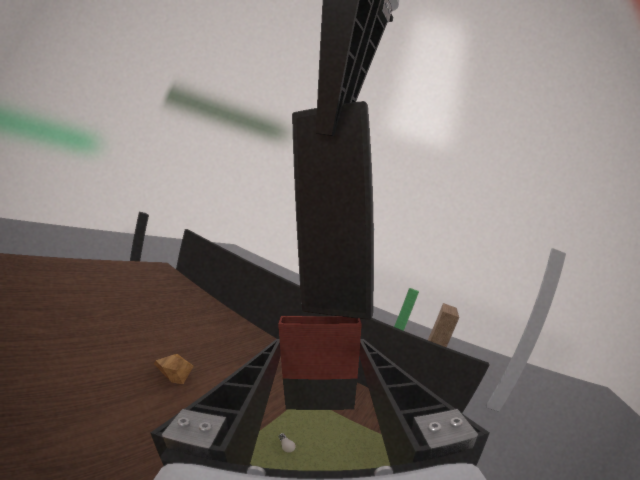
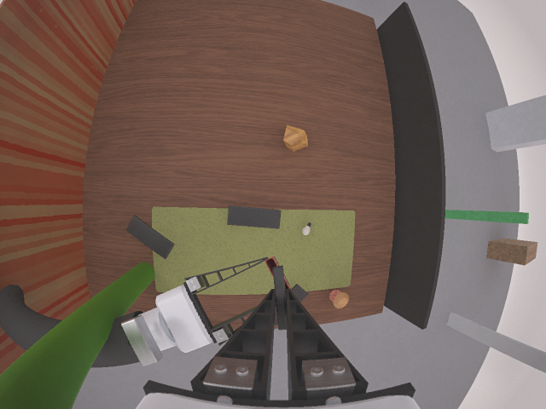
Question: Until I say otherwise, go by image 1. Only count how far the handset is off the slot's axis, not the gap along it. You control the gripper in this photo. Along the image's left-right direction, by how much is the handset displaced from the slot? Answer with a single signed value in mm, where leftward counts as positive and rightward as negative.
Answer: -11 mm

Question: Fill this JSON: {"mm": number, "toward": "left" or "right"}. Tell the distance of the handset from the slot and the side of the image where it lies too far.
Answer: {"mm": 11, "toward": "right"}

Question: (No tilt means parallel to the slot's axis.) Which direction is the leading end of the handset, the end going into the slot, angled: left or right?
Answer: right

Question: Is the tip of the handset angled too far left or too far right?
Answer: Too far right

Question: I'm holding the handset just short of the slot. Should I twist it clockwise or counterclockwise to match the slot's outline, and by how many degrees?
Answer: Counterclockwise, 22.2 degrees.

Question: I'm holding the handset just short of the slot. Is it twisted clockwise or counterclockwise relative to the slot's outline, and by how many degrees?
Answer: Clockwise, 22.2 degrees.

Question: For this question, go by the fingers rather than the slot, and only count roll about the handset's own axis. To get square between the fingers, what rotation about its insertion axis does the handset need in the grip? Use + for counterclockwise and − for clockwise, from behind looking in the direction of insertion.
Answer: -5.7°

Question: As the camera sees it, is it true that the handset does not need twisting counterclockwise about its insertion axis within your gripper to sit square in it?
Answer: Yes
